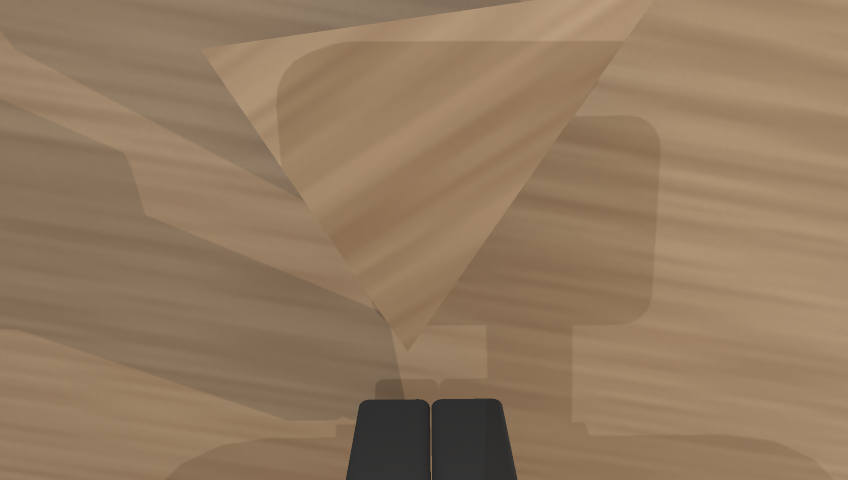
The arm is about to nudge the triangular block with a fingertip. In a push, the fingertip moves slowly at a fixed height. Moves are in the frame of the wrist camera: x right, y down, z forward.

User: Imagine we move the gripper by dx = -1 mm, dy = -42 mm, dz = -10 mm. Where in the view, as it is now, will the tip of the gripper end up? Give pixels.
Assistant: [427, 196]

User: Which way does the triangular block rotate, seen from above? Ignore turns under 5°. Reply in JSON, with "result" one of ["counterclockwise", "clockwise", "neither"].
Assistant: {"result": "clockwise"}
